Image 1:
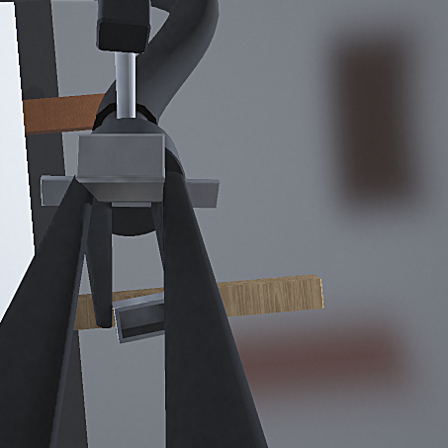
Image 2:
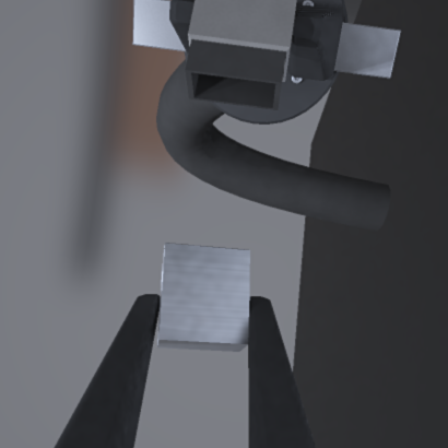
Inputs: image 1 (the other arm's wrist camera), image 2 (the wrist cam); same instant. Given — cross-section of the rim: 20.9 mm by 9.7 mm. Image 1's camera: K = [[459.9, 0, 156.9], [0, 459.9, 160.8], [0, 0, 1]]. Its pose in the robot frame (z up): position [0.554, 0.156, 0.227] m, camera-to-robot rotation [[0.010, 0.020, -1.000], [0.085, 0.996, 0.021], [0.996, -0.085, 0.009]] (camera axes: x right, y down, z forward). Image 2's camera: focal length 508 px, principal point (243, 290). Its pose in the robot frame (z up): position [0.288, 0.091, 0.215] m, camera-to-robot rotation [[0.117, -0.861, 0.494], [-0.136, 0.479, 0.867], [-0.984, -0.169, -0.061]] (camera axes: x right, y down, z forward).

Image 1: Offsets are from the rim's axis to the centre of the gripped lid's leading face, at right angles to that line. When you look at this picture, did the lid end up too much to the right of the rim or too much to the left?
right
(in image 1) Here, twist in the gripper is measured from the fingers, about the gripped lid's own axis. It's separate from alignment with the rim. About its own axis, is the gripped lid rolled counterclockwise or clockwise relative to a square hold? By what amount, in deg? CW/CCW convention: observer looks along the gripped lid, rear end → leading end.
Clockwise, 10.1 deg
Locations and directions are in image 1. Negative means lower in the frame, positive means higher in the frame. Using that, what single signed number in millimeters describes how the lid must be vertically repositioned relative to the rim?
+49.0 mm
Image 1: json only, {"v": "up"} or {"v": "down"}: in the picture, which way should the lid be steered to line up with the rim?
{"v": "up"}
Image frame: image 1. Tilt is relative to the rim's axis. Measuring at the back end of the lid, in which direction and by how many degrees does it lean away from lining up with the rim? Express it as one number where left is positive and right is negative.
+6.9°
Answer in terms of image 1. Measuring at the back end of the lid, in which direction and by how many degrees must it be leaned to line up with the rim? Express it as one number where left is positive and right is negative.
-6.9°
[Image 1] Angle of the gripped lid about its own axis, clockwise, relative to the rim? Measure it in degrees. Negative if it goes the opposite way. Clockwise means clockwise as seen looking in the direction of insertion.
10.1
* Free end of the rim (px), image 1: (131, 189)
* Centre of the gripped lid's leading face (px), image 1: (147, 319)
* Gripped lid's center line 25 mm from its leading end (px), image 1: (141, 313)
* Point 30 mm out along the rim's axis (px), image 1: (135, 199)
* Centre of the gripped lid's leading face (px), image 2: (205, 253)
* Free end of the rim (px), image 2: (233, 91)
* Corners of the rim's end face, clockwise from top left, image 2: (185, 69), (281, 82), (277, 110), (188, 98)
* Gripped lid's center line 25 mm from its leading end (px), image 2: (202, 334)
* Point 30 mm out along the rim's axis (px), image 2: (212, 213)
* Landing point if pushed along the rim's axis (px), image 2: (216, 189)
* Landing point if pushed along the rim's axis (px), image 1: (145, 327)
